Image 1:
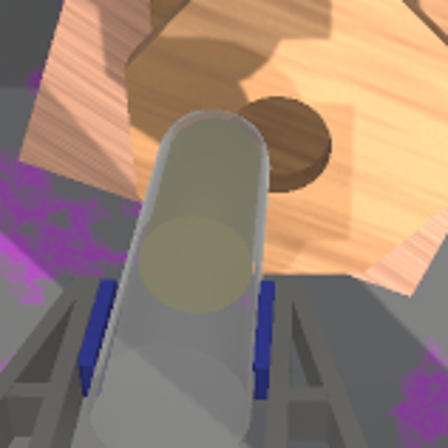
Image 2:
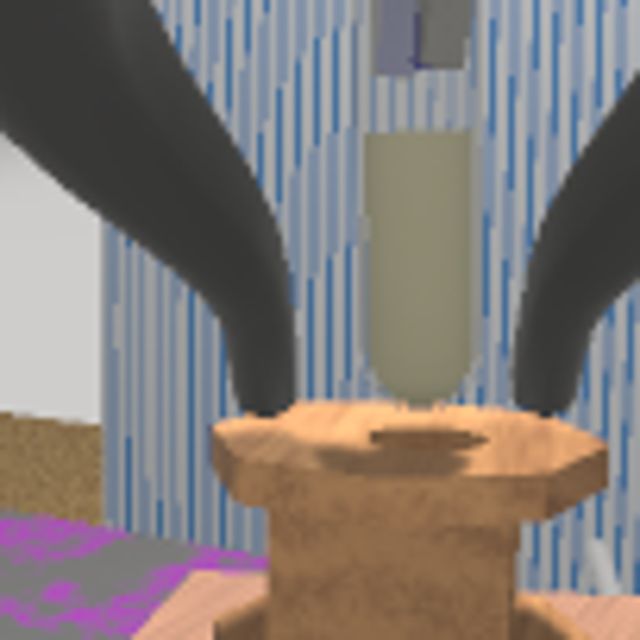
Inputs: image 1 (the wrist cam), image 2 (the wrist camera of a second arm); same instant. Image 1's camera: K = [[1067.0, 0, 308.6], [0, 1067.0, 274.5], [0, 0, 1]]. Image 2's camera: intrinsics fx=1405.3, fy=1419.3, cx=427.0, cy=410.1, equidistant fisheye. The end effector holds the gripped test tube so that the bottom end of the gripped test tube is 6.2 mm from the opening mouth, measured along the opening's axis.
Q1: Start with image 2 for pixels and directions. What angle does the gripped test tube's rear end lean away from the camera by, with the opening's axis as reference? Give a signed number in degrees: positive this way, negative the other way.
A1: 0
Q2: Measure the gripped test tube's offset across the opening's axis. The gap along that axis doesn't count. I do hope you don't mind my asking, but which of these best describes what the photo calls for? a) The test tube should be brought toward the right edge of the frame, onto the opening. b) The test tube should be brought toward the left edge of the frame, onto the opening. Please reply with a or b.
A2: a
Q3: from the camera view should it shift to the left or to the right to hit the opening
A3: to the right
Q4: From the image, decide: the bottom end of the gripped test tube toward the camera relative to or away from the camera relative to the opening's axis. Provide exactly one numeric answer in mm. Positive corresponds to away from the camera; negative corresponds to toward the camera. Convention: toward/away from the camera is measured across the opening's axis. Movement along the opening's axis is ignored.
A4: -10.3
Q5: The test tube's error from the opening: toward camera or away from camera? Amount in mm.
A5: Toward camera, 10.3 mm.
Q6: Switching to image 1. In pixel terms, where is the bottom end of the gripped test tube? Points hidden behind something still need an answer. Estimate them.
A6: (217,142)
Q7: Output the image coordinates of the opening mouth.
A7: (277,146)
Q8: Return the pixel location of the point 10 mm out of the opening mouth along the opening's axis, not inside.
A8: (275,174)
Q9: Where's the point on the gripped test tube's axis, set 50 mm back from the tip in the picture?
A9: (187,312)
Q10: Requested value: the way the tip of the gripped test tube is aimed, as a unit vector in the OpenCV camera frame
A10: [0.00, -0.53, 0.85]
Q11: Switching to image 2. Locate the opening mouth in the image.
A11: (426,438)
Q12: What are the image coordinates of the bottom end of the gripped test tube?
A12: (421,409)
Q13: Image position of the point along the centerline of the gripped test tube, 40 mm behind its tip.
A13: (419,124)
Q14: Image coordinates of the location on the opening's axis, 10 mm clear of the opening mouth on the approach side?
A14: (429,372)
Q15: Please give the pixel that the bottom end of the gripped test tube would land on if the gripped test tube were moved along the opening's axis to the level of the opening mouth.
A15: (420,452)
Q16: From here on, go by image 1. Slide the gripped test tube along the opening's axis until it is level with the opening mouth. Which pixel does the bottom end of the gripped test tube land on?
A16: (220,125)
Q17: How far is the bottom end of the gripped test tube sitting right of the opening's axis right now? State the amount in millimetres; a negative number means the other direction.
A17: -10.1
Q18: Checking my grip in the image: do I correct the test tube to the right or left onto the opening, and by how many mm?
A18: Right, 10.1 mm
